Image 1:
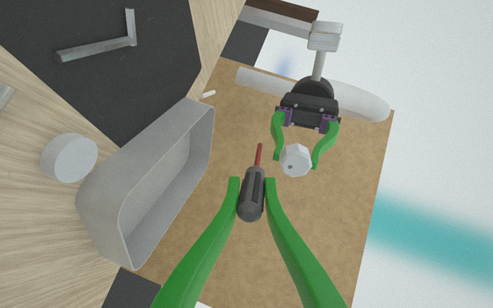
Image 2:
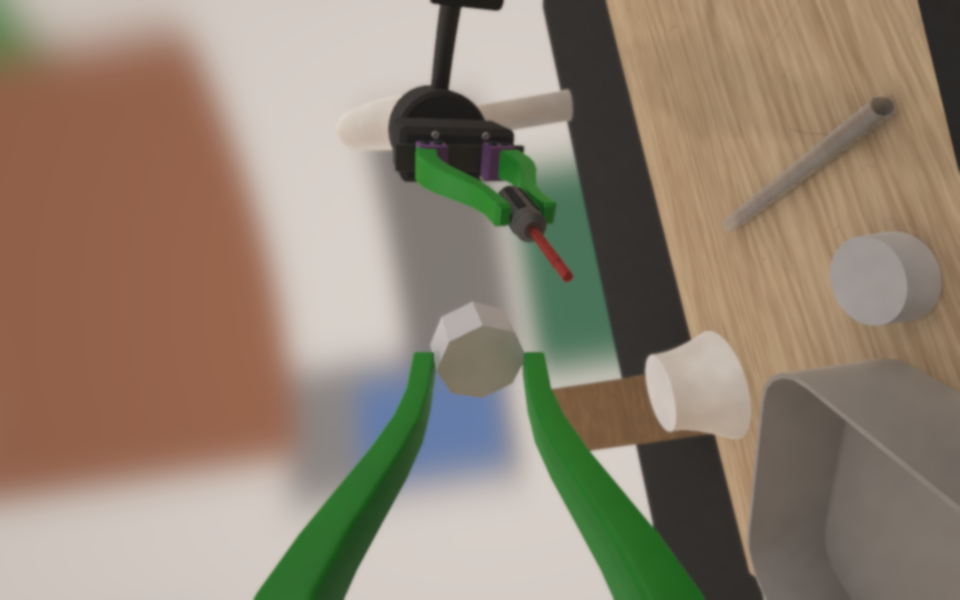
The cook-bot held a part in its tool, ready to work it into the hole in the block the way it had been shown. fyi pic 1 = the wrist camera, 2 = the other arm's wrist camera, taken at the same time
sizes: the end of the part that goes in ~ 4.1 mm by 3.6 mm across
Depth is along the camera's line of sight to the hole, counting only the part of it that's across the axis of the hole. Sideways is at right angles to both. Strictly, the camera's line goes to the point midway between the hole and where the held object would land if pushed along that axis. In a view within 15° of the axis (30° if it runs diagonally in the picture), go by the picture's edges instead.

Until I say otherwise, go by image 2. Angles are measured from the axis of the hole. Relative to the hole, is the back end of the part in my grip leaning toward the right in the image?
Yes
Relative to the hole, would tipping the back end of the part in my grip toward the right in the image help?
No
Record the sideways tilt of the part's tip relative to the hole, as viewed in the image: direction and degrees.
Left, 3°
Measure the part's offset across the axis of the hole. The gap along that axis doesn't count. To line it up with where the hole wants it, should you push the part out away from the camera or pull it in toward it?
Push out
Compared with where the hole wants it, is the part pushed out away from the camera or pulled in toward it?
Pulled in
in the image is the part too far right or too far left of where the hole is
too far right
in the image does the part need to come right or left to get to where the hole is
left
